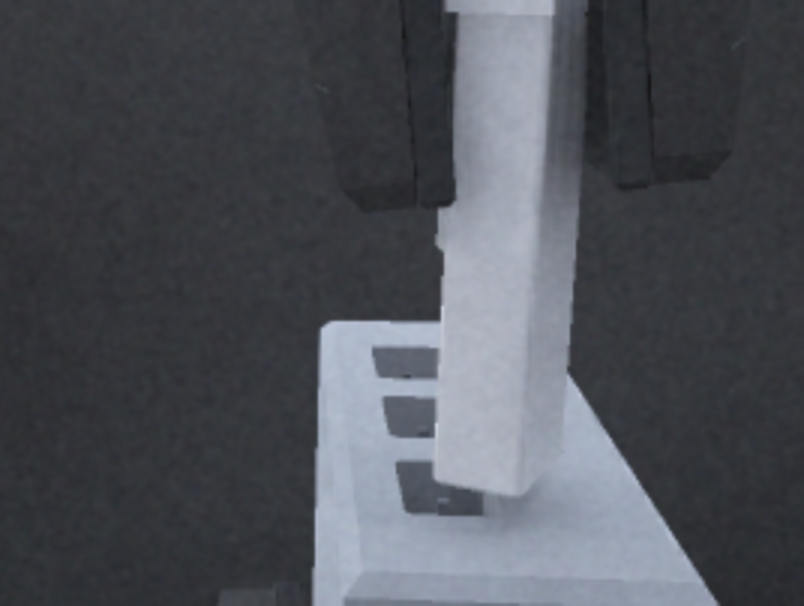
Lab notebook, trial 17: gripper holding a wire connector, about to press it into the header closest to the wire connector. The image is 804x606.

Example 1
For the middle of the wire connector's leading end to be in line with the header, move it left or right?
Left

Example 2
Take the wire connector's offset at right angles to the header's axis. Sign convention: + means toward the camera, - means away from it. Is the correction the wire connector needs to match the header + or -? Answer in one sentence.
The correction is -.

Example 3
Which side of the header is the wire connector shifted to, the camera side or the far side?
The camera side, 2.6 mm.

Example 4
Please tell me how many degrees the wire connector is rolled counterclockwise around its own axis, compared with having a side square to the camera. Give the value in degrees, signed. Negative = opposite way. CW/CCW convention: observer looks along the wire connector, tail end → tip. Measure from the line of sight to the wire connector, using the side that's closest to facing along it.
-17

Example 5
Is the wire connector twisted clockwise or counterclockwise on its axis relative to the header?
Clockwise

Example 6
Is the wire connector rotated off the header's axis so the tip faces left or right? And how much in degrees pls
0 deg

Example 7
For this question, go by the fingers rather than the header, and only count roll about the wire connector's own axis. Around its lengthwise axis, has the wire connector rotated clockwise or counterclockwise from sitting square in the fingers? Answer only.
Clockwise

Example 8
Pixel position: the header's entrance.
x=446, y=487

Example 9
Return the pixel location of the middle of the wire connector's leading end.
x=498, y=469

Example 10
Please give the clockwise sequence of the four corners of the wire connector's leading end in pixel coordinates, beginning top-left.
x=430, y=483, x=479, y=441, x=563, y=456, x=520, y=501

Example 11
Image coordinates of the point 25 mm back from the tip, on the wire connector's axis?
x=523, y=59

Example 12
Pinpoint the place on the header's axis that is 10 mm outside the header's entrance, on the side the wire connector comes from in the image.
x=453, y=336

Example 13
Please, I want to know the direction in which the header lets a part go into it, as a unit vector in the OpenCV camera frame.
[0.00, 0.98, 0.22]

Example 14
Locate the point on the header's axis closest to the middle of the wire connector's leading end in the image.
x=448, y=451

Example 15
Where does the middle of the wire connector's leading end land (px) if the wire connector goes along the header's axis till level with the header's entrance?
x=496, y=506

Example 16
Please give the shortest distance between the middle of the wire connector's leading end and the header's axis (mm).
4.1 mm
